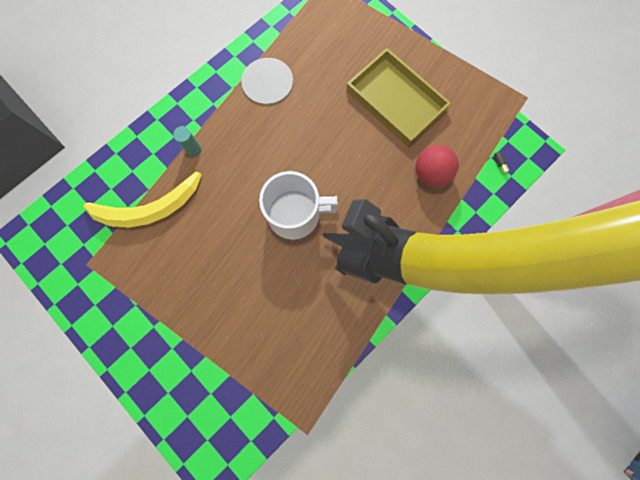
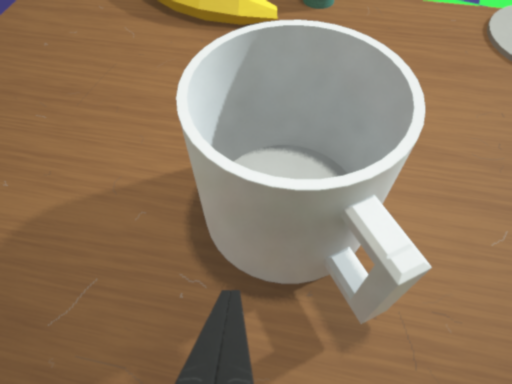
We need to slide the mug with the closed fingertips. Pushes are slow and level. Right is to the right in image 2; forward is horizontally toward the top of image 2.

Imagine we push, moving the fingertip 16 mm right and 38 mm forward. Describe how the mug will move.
It slides along with almost no turn.
